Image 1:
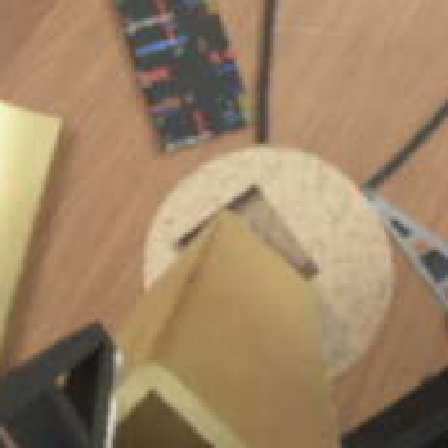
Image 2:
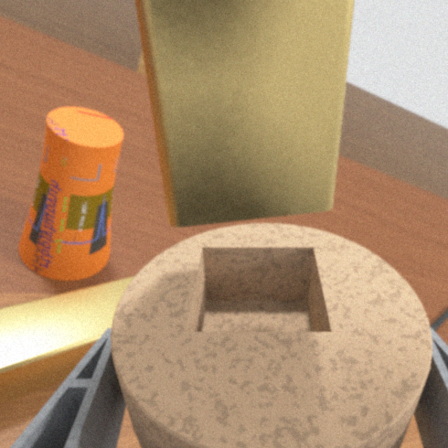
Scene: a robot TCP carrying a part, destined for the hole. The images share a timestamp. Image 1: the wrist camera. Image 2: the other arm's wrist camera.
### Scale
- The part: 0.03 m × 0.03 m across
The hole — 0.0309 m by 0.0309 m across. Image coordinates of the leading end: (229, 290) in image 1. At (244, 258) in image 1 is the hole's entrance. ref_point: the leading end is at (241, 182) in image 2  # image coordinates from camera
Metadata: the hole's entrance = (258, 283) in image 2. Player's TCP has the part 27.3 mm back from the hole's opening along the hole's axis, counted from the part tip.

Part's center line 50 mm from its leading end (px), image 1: (211, 360)
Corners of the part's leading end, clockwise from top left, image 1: (225, 205), (315, 289), (233, 375), (145, 291)
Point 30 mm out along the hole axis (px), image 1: (240, 284)
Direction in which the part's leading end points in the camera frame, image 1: [0.13, -0.02, 0.99]
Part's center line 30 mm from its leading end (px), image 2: (235, 18)
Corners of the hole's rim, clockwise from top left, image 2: (202, 247), (313, 247), (331, 331), (186, 331)
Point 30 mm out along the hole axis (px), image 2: (259, 171)
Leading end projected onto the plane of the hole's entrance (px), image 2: (243, 283)
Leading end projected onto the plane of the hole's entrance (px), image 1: (233, 265)

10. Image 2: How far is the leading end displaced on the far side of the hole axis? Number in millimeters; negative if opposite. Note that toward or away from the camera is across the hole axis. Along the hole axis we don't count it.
0.1

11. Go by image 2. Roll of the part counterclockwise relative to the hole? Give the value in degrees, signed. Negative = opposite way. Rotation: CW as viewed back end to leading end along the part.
11

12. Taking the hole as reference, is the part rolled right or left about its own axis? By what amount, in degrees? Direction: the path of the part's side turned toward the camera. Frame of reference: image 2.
Right, 11°

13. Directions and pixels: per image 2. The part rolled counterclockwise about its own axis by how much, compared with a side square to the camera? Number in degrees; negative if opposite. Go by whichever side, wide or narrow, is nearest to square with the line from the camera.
9

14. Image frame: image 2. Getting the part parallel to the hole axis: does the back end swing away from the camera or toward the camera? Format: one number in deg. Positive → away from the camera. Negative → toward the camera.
-1

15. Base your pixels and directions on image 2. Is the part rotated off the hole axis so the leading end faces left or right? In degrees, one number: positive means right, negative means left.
1

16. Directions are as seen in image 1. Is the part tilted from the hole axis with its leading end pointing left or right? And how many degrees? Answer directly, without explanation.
Right, 1°
